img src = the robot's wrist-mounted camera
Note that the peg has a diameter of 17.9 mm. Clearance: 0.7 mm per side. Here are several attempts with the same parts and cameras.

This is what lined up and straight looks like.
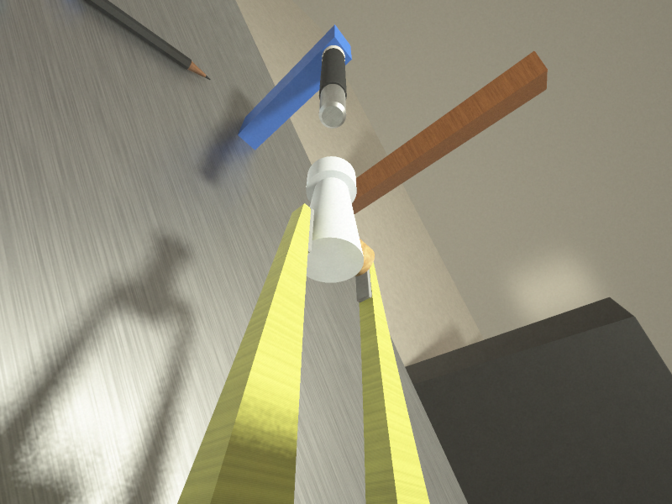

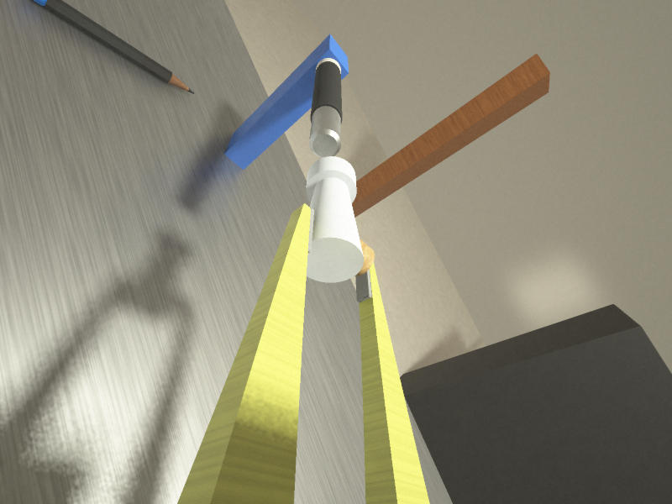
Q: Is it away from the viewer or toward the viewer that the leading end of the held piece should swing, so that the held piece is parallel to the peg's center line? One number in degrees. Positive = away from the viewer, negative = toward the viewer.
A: 0

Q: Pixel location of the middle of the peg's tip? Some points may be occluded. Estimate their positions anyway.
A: (325,145)

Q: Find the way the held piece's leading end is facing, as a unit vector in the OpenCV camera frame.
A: [0.00, -0.72, 0.69]

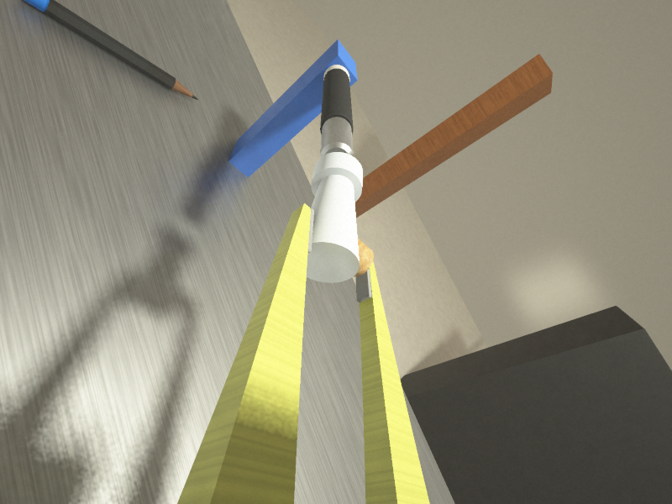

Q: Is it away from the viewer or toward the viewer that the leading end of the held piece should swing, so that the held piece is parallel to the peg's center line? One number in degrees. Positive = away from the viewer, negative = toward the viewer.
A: 4

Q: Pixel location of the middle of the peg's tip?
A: (336,159)

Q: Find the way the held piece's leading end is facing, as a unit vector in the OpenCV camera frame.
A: [0.09, -0.77, 0.63]

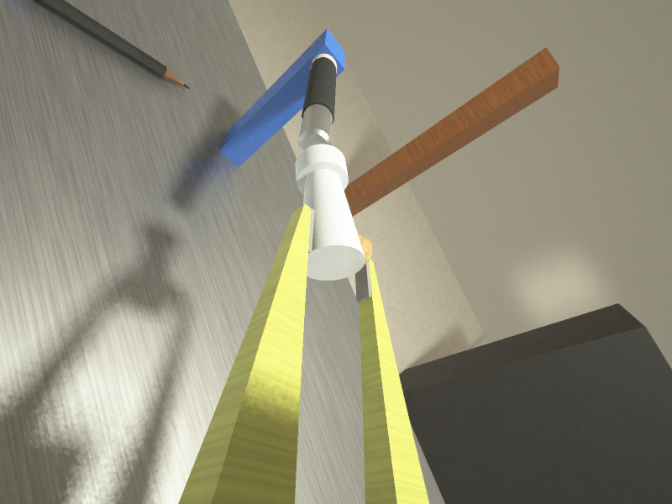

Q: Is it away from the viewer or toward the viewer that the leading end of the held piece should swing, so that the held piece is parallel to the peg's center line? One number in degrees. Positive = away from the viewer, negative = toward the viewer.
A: 8

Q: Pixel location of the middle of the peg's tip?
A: (314,145)

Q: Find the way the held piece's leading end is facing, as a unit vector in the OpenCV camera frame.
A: [-0.11, -0.83, 0.55]
